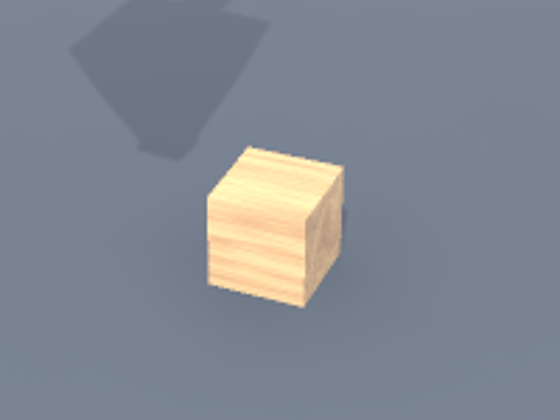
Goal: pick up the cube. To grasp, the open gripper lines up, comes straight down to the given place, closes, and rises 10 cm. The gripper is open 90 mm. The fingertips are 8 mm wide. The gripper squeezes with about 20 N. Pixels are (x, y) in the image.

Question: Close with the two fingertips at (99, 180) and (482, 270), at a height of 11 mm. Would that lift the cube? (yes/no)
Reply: yes
